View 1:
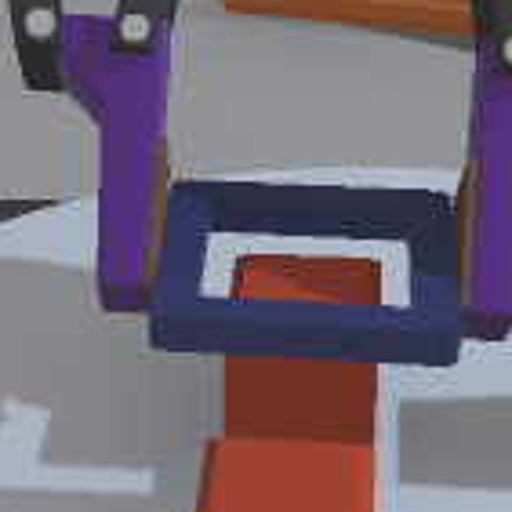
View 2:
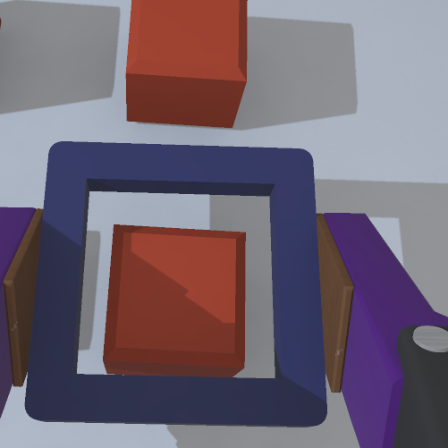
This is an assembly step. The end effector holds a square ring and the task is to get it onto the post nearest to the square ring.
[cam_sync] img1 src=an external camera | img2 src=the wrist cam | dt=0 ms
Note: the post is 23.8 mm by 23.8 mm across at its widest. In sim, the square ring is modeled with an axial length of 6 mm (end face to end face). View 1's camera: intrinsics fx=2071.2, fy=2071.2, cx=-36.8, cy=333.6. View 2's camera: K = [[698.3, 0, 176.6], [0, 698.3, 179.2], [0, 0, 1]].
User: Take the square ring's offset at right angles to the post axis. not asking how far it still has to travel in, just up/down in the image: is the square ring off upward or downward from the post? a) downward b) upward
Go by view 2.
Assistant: b

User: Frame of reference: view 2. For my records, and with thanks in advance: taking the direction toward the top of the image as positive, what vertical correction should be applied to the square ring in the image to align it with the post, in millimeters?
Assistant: -1 mm

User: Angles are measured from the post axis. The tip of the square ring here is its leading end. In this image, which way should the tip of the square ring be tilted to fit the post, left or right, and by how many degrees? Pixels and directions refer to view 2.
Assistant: Left, 2 degrees

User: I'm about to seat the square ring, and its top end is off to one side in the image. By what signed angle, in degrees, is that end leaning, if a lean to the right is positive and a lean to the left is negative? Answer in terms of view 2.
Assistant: -2°

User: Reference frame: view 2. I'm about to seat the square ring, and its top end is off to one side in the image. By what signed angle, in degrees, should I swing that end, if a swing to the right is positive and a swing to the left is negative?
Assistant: 2°
